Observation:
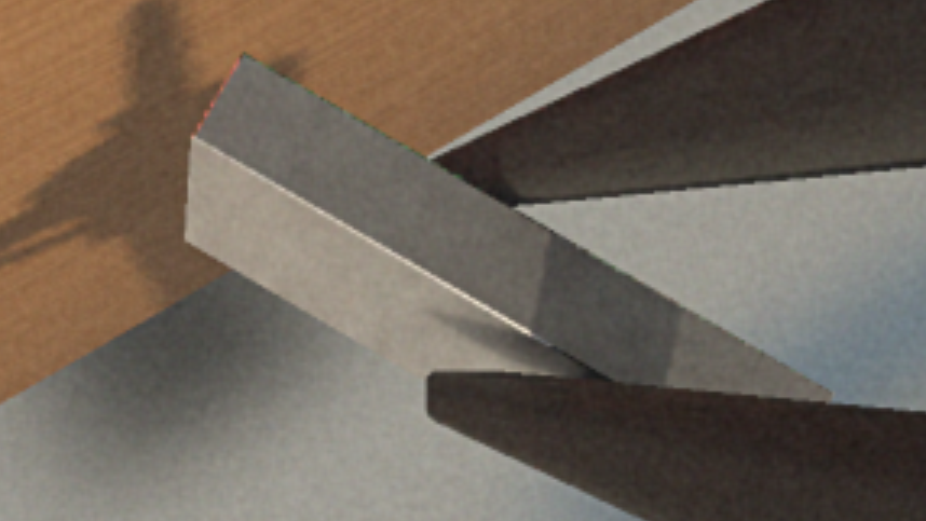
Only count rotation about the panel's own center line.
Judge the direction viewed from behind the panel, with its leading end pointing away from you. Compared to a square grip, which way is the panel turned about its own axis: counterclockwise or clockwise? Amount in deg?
clockwise, 30.7°
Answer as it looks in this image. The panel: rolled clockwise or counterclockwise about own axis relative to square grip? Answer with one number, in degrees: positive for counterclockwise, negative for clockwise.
-30.7
